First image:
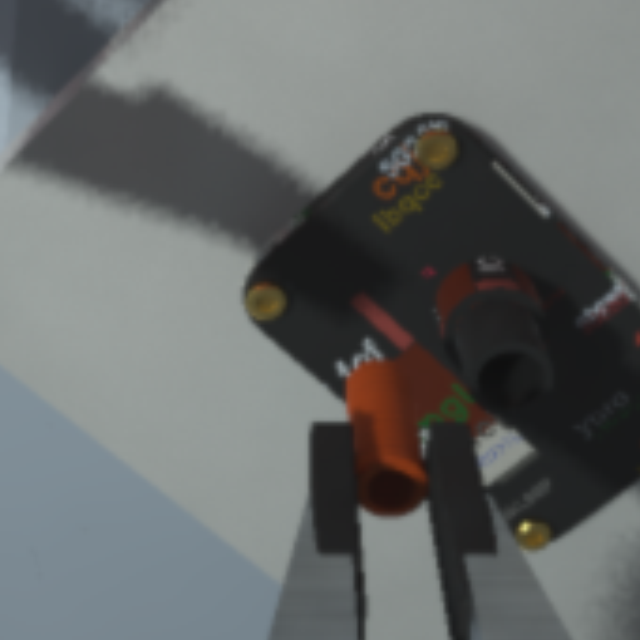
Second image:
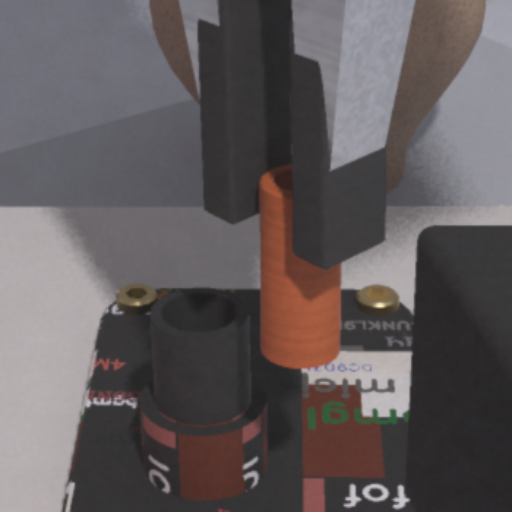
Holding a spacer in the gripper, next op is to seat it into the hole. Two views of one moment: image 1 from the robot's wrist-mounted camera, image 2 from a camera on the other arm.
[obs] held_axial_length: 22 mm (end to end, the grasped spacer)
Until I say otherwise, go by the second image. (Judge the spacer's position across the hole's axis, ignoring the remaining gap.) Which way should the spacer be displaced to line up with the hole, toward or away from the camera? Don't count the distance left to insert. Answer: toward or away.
away

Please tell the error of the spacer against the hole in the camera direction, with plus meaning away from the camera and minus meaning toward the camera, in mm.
-15.4 mm

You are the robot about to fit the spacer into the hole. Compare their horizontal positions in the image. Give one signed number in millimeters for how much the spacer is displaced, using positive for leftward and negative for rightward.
-12.3 mm
